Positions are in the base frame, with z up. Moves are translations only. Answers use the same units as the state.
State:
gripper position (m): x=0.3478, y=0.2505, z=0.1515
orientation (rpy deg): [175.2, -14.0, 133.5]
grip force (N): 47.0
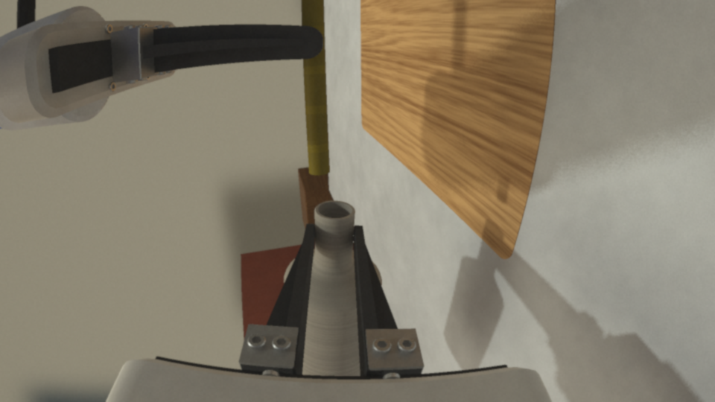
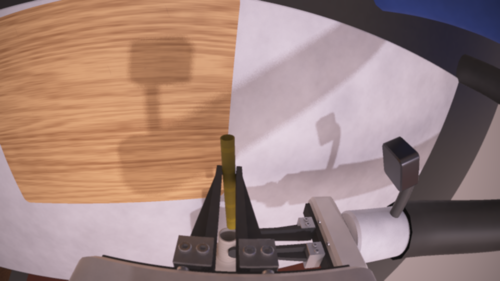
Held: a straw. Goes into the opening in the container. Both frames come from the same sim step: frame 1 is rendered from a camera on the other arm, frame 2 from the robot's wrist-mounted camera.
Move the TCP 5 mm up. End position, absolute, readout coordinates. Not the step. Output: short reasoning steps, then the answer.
Now at x=0.3478, y=0.2505, z=0.1515
Move by x=0.0000, y=0.0000, z=0.0050
x: 0.3478 + 0.0000 = 0.3478
y: 0.2505 + 0.0000 = 0.2505
z: 0.1515 + 0.0050 = 0.1565
Answer: x=0.3478, y=0.2505, z=0.1565
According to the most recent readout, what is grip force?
47.0 N
